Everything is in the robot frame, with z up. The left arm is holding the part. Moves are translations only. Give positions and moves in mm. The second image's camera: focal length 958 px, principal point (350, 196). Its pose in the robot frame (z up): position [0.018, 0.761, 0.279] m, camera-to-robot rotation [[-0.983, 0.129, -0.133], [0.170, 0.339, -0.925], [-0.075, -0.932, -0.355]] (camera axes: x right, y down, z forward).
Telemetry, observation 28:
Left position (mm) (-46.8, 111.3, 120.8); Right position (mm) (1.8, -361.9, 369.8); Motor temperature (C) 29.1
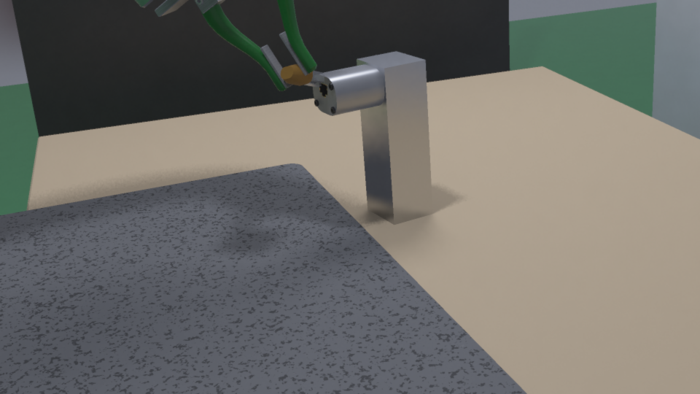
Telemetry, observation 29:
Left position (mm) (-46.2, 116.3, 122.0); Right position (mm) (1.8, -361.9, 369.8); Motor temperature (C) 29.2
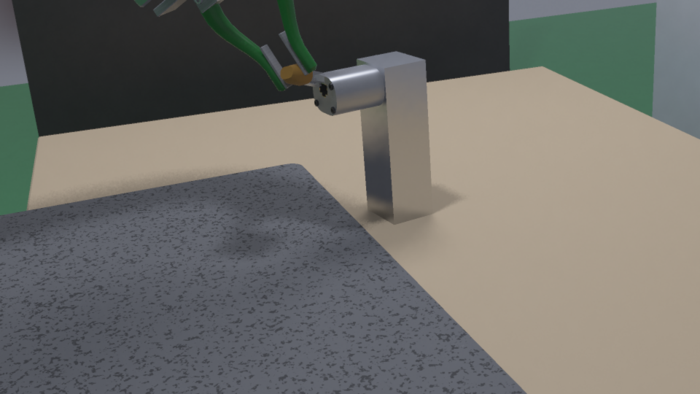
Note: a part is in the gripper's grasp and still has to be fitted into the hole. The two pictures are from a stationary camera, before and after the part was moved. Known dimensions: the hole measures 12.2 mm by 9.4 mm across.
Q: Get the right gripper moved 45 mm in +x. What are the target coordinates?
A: (46.8, -361.9, 369.8)
